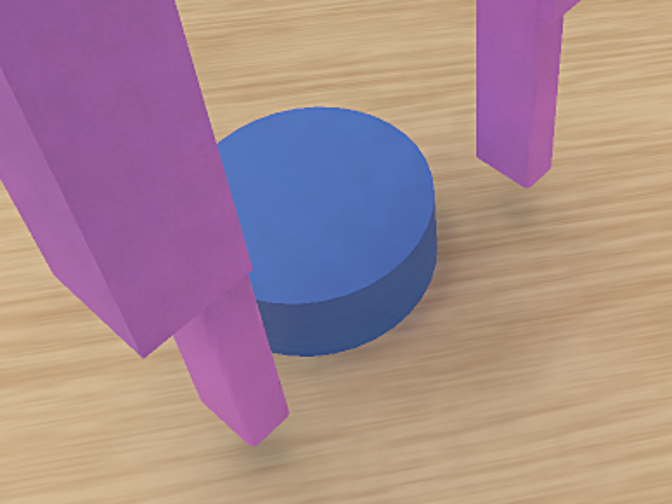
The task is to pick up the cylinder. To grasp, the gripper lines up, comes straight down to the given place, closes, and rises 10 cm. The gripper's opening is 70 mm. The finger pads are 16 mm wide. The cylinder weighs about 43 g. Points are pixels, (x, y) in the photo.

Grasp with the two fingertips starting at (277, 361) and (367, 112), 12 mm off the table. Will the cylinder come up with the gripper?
Yes.
